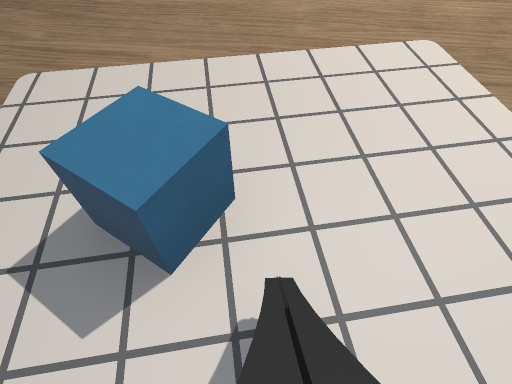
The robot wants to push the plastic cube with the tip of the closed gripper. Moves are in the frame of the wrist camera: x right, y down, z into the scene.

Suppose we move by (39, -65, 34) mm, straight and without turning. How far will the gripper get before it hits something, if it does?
All the way
